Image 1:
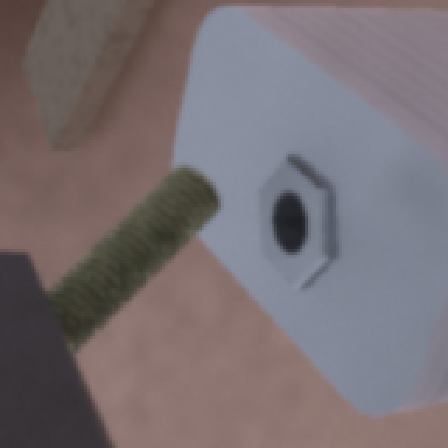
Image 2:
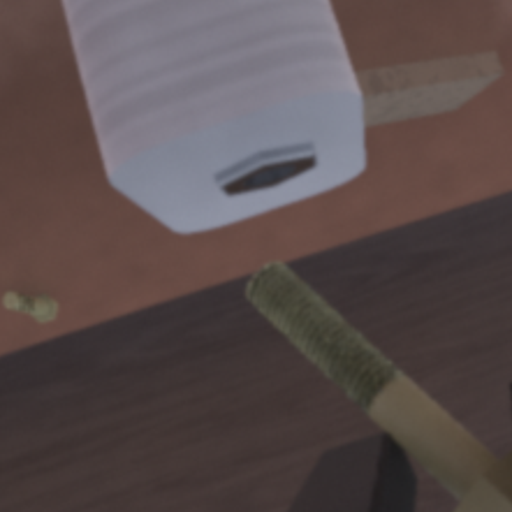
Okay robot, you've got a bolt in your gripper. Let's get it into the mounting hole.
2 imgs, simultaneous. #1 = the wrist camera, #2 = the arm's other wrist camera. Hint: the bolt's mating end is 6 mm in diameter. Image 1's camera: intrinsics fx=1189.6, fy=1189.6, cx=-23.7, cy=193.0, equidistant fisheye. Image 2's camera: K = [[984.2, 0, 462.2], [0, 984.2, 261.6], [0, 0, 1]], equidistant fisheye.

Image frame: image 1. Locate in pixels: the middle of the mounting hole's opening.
(289, 223)

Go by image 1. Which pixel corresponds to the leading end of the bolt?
(198, 188)

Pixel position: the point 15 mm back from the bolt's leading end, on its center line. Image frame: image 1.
(94, 291)

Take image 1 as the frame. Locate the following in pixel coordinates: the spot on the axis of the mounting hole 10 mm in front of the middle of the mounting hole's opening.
(205, 230)

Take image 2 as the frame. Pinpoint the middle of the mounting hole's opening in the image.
(269, 176)

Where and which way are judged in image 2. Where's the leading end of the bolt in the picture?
(265, 280)

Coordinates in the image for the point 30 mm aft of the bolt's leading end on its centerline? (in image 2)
(449, 453)

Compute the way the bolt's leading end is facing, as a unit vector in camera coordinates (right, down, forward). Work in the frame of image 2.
[-0.71, -0.59, 0.38]

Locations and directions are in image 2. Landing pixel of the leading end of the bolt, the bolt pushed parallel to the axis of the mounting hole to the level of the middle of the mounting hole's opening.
(235, 189)

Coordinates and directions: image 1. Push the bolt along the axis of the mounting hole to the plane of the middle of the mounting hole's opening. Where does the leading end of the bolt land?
(296, 182)

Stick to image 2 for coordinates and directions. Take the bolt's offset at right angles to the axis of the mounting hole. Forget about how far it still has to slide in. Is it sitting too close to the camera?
No

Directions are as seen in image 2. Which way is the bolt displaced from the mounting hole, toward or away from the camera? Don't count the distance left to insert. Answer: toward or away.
away

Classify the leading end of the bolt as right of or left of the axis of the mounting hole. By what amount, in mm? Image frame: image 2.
Left, 4 mm

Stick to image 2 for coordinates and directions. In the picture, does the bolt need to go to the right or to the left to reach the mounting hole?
It needs to go to the right.

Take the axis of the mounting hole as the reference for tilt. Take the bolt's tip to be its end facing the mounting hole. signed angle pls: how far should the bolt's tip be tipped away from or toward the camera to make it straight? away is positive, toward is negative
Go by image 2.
-26°
